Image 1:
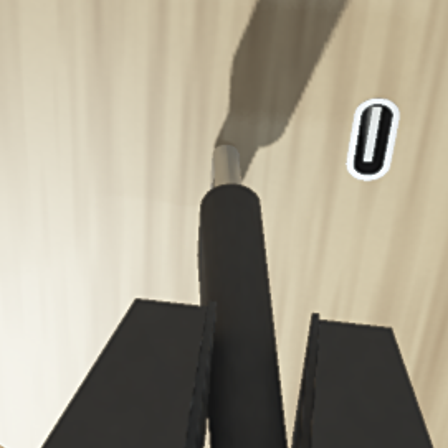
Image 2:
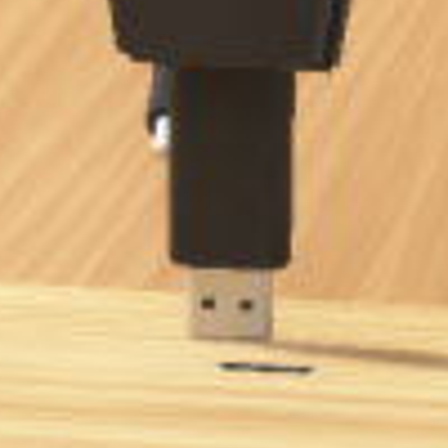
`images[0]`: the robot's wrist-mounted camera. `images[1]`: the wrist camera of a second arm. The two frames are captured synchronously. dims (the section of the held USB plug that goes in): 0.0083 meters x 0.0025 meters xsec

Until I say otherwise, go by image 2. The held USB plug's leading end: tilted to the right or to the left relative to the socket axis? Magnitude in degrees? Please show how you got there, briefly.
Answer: Leading end at (229, 336)
20 mm back along its center line: (230, 122)
If it were straight, that would be at (233, 119)
The difference has a component of 2.6 px to the left
At about 11.02 px/mm, that's 2.6 / 11.02 = 0.2 mm
Its back end leans asin(0.2 / 20) = 1° that way, so its leading end points to the right
Final answer: Right, 1 degree
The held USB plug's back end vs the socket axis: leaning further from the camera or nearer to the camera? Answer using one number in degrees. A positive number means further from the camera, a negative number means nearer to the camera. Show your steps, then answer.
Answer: If it were straight, the held USB plug would be seen about 80° from end-on
It's seen about 75° from end-on
Its back end leans 80 - 75 = 5° nearer to the camera, so its leading end points further from the camera
Final answer: -5
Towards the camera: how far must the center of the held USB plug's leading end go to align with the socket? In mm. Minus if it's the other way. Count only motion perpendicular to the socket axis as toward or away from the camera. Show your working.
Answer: Image 2: leading end at (229, 336), socket at (266, 368)
Image 1: leading end at (223, 176), socket at (372, 140)
Let g be the gap along the axis, d the offset away from image 2's camera, and s the offset to the right in image 2
s ≈ -3.4 mm
In image 2 it looks 2.9 mm out along the axis: 0.98 g + 0.19 d = 2.9
In image 1 it looks -14.4 mm across the axis (right is positive): -1.0 d + 0.03 s = -14.4
Solving: g = 0.2 mm, d = 14.3 mm
Final answer: 14.3
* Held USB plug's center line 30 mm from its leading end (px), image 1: (245, 421)
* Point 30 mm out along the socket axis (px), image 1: (385, 387)
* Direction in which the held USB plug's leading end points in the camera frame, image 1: [-0.07, -0.75, 0.65]
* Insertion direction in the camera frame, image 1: [0.03, -0.75, 0.66]
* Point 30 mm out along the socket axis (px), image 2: (275, 14)
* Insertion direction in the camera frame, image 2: [-0.04, 0.96, 0.27]
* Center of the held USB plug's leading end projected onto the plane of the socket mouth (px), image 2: (229, 339)
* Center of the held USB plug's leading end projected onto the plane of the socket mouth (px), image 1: (223, 174)
